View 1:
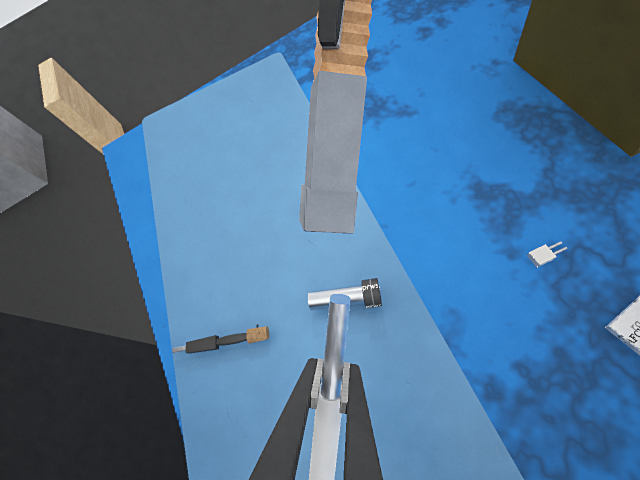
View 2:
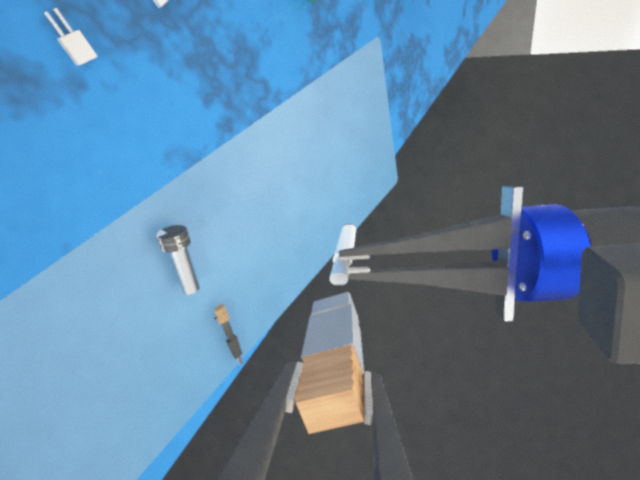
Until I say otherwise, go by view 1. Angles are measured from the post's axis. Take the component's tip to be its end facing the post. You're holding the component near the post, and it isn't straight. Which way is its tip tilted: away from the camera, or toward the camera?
away
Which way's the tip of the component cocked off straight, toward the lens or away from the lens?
Away
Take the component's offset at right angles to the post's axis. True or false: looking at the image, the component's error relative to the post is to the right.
False
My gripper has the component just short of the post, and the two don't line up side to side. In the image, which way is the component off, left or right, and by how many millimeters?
Left, 8.1 mm
